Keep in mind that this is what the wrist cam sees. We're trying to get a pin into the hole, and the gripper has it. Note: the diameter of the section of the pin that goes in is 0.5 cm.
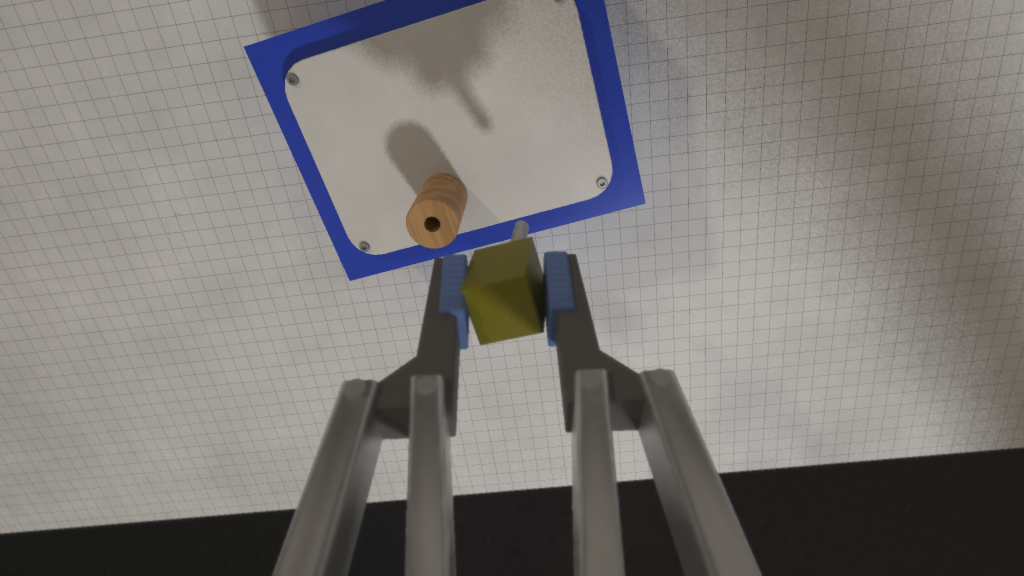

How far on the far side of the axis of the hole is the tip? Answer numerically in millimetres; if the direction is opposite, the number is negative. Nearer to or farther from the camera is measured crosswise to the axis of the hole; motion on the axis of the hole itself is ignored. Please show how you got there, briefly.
Tip at [521, 227], hole at [432, 224]
Gap along the axis ≈ 8.9 mm
Pushed straight in, it lands at [522, 218]
Its miss has a component of 27.7 px to the near side
Scale that way ≈ 2.66 px/mm
Offset = 27.7 / 2.66 = 10.4 mm
Final answer: -10.4

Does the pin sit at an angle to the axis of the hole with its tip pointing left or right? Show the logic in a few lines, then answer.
Tip at [521, 227]
50 mm back along its center line: [506, 293]
If it were straight, that would be at [518, 293]
The difference has a component of 12.3 px left
At about 3.78 px/mm, that's 12.3 / 3.78 = 3.3 mm
Its rear end leans asin(3.3 / 50) = 4° that way, so its tip points right
Final answer: right

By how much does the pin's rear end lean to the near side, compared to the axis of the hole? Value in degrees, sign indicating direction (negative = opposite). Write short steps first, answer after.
If it were straight, the pin would be seen about 20° from end-on
It's seen about 21° from end-on
Its rear end leans 21 - 20 = 1° to the far side, so its tip points to the near side
Final answer: -1

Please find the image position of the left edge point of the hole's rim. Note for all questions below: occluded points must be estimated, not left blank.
[424, 222]
